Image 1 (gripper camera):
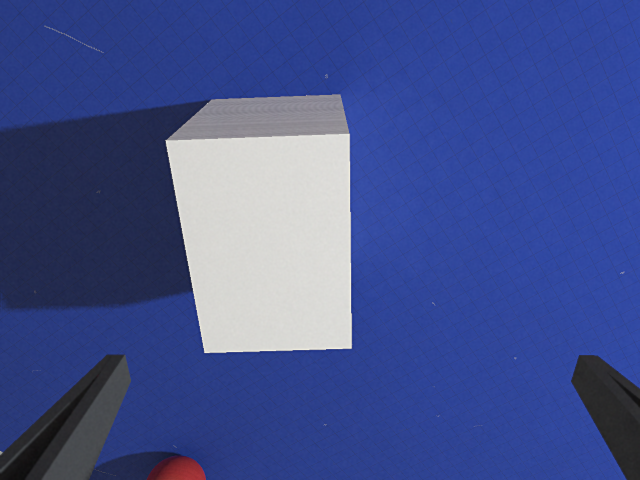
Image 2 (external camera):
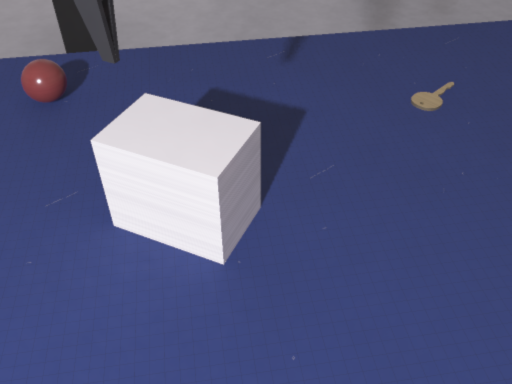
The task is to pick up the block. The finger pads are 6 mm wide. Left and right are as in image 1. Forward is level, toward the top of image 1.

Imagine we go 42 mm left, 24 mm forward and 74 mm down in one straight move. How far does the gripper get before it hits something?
All the way
